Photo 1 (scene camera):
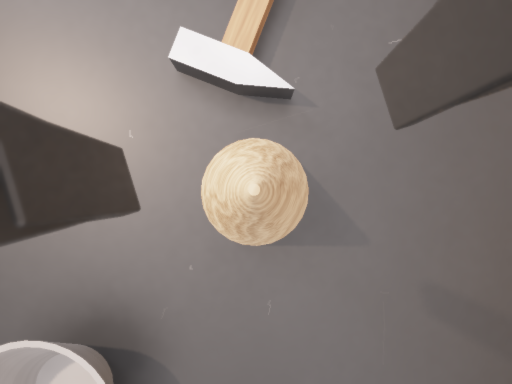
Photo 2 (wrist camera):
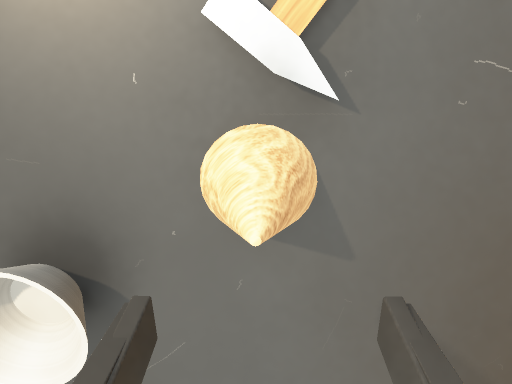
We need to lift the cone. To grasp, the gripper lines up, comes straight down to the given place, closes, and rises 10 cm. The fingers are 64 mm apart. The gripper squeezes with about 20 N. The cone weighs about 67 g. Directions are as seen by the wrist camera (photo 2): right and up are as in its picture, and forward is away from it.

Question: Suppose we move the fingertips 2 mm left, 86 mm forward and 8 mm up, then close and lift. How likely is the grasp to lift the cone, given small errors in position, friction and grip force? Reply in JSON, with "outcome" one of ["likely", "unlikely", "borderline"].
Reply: {"outcome": "unlikely"}

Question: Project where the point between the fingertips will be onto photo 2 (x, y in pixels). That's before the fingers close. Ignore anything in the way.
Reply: [258, 245]

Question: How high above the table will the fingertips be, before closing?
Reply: 51 mm

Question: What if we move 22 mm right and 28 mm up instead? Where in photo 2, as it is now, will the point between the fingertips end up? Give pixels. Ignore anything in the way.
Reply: [344, 219]

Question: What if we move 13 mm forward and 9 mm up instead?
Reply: [265, 274]
